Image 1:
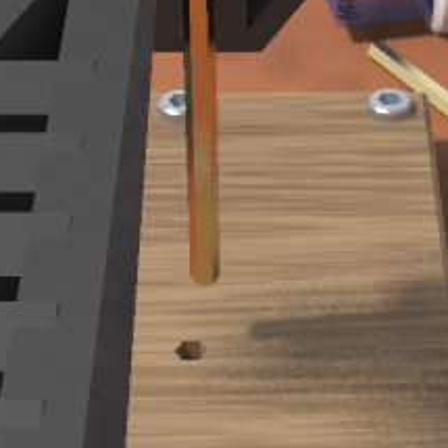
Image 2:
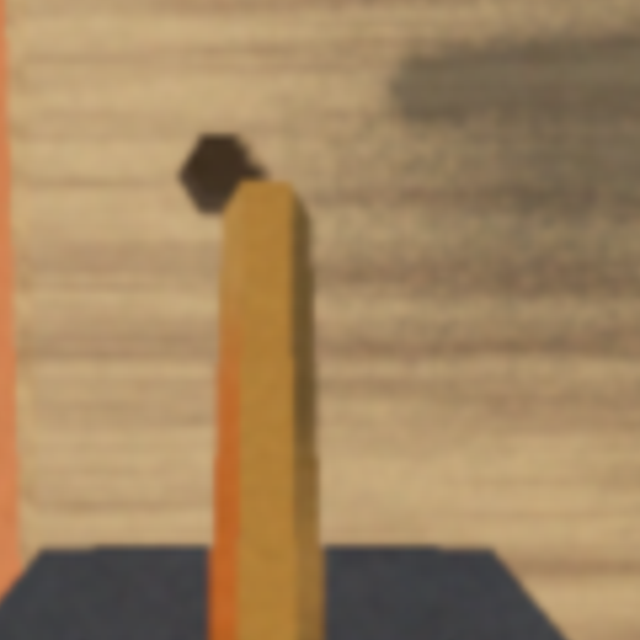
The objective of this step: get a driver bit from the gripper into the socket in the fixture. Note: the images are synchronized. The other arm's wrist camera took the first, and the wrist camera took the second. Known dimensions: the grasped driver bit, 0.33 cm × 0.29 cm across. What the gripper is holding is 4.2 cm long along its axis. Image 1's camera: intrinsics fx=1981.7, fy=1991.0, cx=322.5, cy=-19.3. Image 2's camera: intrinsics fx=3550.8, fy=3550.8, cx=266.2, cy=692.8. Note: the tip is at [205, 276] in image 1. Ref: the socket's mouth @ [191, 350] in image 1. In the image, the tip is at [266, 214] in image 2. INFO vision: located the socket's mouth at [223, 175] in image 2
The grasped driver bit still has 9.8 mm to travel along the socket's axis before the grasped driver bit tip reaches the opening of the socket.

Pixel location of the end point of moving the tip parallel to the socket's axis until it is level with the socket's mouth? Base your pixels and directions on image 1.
[206, 345]
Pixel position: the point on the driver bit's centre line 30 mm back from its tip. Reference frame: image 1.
[200, 72]
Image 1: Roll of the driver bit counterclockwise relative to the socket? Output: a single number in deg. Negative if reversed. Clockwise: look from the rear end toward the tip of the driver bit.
0
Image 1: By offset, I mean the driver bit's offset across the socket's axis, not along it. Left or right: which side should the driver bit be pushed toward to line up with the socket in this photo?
left
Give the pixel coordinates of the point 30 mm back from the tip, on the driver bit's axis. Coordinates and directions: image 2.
[266, 609]
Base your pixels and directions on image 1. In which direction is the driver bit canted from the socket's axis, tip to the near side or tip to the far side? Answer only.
Far side
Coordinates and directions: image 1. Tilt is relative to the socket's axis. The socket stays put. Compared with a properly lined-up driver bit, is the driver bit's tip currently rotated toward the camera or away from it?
The tip is rotated 9° away from the camera.
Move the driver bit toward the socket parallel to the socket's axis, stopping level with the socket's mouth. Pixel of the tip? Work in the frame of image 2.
[268, 156]
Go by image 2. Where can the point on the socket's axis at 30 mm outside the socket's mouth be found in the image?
[205, 389]
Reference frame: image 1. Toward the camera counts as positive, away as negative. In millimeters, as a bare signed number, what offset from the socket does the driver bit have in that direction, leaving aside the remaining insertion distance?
-0.7
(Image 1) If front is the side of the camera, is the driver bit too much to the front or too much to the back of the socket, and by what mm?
Too much to the back, 0.7 mm.
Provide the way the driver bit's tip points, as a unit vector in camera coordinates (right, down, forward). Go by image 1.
[-0.02, 0.78, 0.62]
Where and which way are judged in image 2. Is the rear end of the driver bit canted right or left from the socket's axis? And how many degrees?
0°
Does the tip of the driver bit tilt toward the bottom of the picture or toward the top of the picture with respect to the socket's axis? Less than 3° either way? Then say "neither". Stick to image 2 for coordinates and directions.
Up
